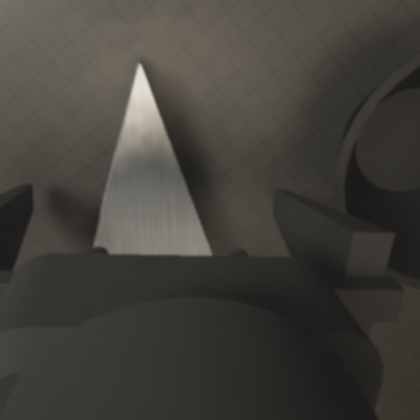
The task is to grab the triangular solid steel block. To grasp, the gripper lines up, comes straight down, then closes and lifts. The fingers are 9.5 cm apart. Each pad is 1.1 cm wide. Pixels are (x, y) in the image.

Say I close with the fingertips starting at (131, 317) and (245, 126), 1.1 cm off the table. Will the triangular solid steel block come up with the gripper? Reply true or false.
false
